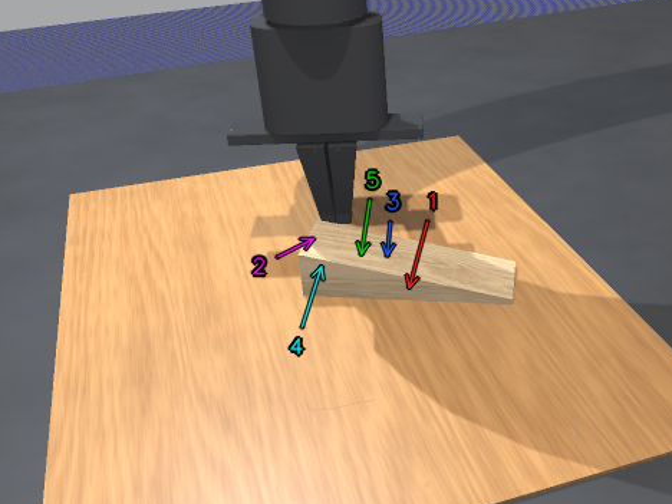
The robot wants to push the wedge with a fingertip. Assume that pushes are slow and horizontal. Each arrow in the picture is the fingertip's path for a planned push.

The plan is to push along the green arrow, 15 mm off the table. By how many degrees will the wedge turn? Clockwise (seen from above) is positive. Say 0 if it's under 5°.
-22
